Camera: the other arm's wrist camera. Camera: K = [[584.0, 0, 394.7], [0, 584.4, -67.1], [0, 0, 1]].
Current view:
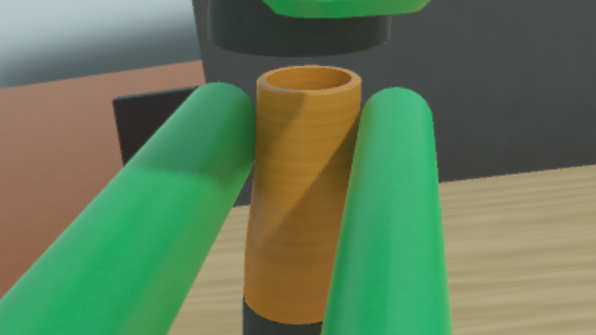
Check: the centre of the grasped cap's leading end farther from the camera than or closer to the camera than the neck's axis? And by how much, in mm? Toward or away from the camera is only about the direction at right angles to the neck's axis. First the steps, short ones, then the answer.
Leading end at [301, 36], neck at [309, 77]
Gap along the axis ≈ 13.5 mm
Pushed straight on, it lands at [299, 135]
Its miss has a component of 56.2 px closer to the camera
Scale that way ≈ 1.96 px/mm
Offset = 56.2 / 1.96 = 28.7 mm
Answer: Closer, 28.7 mm
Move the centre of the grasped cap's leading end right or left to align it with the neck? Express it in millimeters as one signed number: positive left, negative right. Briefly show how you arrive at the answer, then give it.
Leading end at [301, 36], neck at [309, 77]
Gap along the axis ≈ 13.5 mm
Pushed straight on, it lands at [299, 135]
Its miss has a component of 9.0 px left
Scale that way ≈ 6.32 px/mm
Offset = 9.0 / 6.32 = 1.4 mm
Answer: -1.4
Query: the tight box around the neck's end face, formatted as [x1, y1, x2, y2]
[257, 65, 361, 93]
